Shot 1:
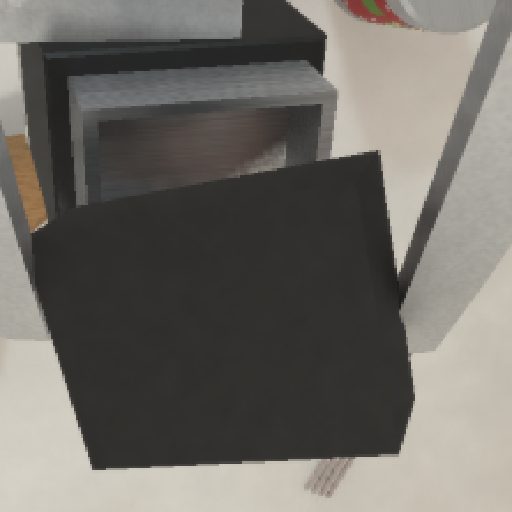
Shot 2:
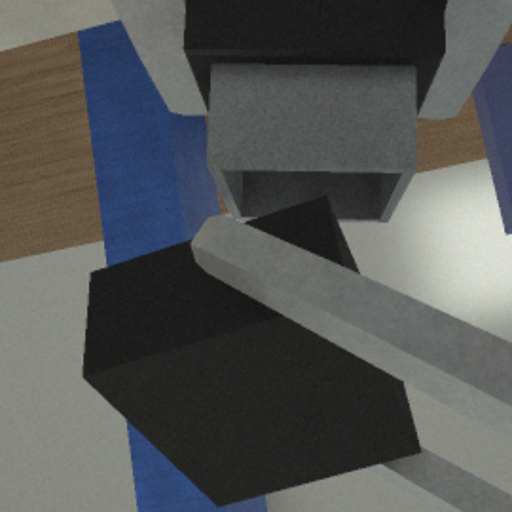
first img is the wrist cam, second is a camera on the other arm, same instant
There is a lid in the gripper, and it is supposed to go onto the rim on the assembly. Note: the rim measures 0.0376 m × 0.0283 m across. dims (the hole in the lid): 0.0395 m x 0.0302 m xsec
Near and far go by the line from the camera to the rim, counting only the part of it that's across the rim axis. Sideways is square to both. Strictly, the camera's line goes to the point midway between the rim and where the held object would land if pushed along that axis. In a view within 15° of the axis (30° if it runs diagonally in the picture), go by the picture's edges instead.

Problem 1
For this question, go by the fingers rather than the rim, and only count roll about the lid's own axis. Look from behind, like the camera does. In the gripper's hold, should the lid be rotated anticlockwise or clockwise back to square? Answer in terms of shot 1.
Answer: It should be rotated clockwise by 15 degrees.

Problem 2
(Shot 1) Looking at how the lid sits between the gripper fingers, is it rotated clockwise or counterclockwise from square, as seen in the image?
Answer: Counterclockwise

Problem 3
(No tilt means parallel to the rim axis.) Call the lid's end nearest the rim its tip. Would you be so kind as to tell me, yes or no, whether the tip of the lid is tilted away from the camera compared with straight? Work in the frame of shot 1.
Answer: Yes

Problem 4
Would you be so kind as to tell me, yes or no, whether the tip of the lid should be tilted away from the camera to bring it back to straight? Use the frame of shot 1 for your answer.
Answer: No

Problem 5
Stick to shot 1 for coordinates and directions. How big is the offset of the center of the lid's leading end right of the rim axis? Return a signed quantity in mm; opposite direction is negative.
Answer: -3.4

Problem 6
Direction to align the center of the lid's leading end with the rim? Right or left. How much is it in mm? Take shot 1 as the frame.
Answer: Right, 3.4 mm

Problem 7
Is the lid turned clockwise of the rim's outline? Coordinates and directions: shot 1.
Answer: No.

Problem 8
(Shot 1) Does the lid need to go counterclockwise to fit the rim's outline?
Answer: No

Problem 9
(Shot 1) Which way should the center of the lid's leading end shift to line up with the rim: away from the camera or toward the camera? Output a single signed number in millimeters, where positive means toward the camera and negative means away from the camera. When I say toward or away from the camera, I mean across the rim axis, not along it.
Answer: +6.5

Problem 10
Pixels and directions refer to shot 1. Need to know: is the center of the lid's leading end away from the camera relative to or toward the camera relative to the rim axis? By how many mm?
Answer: Away, 6.5 mm

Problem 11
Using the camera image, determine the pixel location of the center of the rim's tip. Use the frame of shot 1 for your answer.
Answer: (210, 194)

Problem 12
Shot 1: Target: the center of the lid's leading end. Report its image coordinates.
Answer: (243, 300)

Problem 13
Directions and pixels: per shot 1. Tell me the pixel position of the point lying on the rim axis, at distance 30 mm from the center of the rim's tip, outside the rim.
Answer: (268, 292)

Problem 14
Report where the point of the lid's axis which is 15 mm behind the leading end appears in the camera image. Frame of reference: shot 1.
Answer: (210, 340)

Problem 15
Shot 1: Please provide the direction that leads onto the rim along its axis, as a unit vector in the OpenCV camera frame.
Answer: [-0.22, -0.62, 0.75]

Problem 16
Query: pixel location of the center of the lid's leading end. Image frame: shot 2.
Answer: (260, 320)

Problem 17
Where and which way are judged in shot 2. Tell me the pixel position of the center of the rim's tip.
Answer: (310, 198)

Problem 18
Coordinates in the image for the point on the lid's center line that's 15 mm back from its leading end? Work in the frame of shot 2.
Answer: (271, 407)

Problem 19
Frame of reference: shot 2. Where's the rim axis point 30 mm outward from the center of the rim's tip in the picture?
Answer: (306, 393)

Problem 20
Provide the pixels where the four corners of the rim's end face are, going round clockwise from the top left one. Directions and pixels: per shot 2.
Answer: (206, 165), (417, 169), (387, 222), (233, 219)

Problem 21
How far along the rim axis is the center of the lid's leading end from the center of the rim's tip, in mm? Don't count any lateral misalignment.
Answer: 19.3 mm

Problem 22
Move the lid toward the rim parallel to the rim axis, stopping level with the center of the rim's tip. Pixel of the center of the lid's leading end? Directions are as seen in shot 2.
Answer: (264, 197)

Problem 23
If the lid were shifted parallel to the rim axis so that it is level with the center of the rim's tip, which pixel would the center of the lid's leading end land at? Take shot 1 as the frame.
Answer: (209, 238)
